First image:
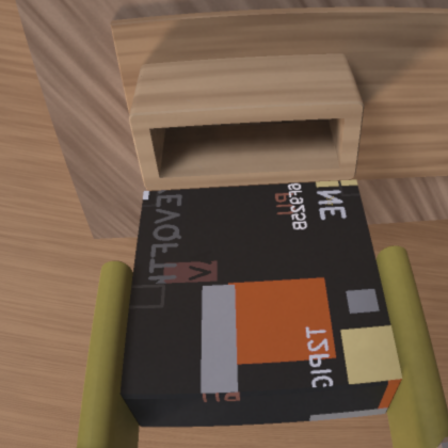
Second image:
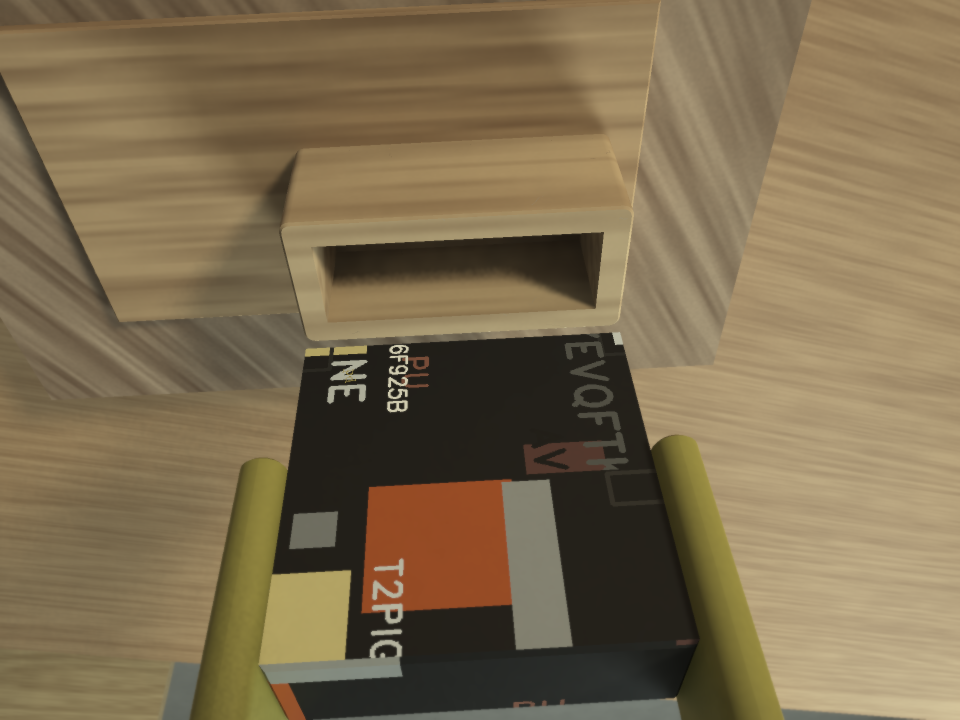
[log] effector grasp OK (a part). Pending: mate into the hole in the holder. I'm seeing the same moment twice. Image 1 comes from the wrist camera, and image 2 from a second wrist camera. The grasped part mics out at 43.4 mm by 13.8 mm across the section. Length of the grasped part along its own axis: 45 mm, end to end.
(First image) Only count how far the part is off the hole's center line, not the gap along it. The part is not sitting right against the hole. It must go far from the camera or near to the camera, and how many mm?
Far from the camera, by 0.9 mm.
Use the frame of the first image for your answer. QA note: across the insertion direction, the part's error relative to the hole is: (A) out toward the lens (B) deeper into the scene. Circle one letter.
A
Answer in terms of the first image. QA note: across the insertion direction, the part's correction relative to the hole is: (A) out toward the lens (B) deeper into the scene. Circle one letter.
B
